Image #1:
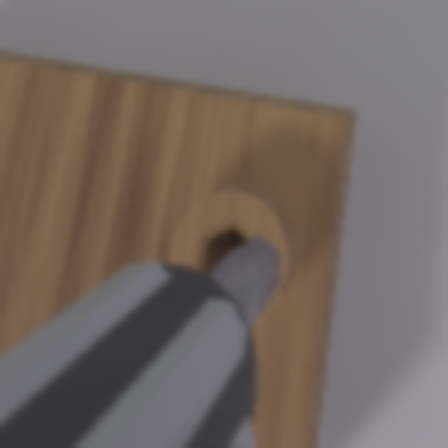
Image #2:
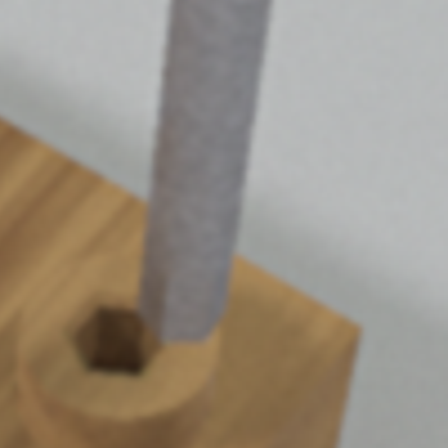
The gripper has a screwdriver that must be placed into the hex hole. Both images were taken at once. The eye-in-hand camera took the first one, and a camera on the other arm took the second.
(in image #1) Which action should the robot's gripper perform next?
Turn the screwdriver 7.9 deg clockwise, as seen from its tail end. Move the screwdriver 5.4 mm left. Then guide it straight in.
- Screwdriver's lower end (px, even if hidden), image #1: (257,267)
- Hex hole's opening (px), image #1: (227,261)
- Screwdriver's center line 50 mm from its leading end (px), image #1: (198,339)
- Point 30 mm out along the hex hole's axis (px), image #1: (191,298)
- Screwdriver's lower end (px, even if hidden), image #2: (180,313)
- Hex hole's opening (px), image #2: (119,334)
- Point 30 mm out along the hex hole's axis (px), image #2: (140,123)
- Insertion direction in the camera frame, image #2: [-0.08, 0.55, 0.83]
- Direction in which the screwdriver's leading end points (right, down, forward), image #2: [-0.08, 0.55, 0.83]
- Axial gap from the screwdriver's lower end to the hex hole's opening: 6.7 mm
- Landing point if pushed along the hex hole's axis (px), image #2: (175,356)
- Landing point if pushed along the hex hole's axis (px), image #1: (263,259)
